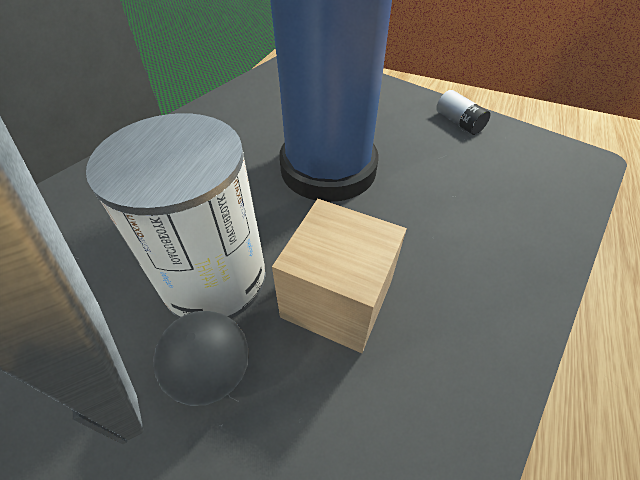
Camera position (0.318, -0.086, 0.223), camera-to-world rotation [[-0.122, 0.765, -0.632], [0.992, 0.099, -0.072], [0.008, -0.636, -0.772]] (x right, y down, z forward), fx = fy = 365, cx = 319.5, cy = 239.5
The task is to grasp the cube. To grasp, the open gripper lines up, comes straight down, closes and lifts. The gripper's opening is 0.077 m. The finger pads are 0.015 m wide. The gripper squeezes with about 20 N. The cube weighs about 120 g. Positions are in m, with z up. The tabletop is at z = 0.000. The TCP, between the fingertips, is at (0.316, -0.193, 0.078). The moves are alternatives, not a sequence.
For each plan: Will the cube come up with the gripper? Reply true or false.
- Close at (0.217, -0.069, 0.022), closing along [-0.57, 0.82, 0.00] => false
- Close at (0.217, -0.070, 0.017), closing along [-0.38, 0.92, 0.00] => false
